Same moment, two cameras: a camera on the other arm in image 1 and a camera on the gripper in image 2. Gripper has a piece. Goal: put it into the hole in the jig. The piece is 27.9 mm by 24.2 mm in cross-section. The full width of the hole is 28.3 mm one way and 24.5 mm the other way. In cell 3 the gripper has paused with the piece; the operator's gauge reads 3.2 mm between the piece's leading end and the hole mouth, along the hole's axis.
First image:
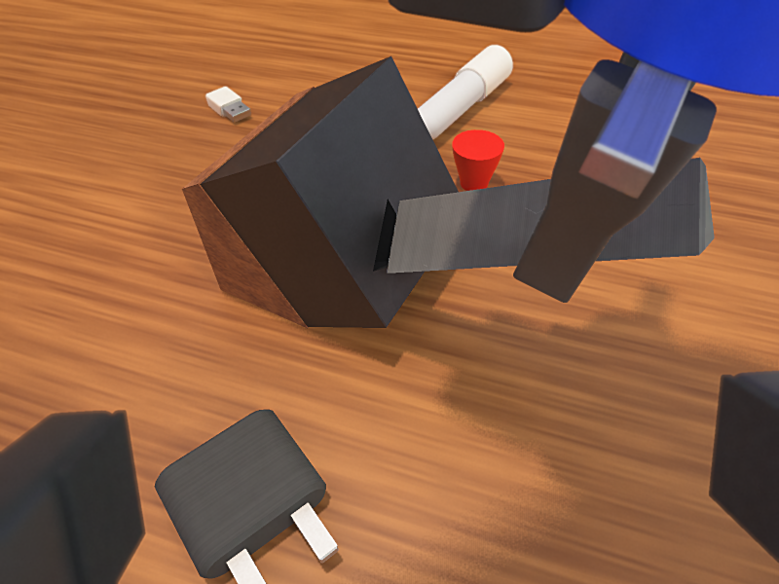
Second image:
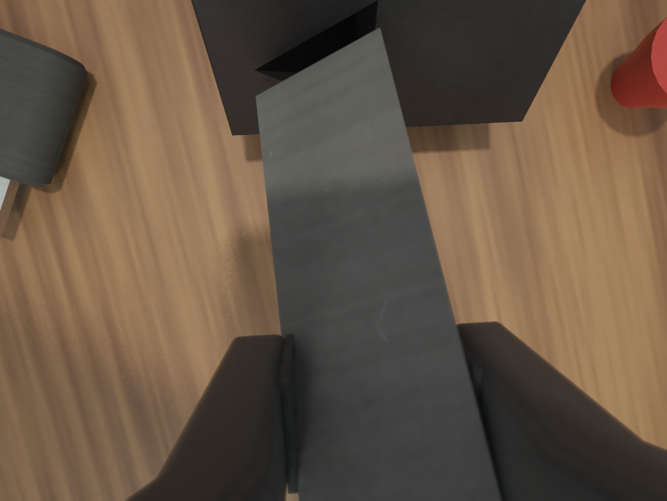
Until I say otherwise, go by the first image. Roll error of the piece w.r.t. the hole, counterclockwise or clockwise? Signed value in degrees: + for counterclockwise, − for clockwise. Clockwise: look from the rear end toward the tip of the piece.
-1
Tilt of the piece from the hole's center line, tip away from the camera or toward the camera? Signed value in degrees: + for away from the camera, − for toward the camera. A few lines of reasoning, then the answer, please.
If it were straight, the piece would be seen about 50° from end-on
It's seen about 57° from end-on
Its rear end leans 57 - 50 = 7° away from the camera, so its tip points toward the camera
=> -7
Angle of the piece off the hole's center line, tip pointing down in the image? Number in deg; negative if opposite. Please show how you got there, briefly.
Tip at [403, 245]
50 mm back along its center line: [534, 233]
If it were straight, that would be at [526, 231]
The difference has a component of 3.1 px down in the image
At about 3.22 px/mm, that's 3.1 / 3.22 = 1.0 mm
Its rear end leans asin(1.0 / 50) = 1° that way, so its tip points up in the image
=> -1
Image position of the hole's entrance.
[394, 242]
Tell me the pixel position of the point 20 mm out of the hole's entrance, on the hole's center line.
[438, 237]
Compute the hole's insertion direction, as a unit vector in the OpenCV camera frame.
[-0.74, 0.03, 0.67]
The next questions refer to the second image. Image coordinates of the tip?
[333, 83]
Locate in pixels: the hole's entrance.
[333, 66]
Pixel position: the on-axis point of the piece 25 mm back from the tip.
[353, 188]
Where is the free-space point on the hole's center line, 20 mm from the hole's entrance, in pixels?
[339, 142]
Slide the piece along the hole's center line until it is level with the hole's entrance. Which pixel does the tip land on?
[332, 72]
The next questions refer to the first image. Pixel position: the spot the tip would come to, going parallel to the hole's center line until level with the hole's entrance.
[396, 245]
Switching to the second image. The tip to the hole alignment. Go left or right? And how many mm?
0.3 mm right
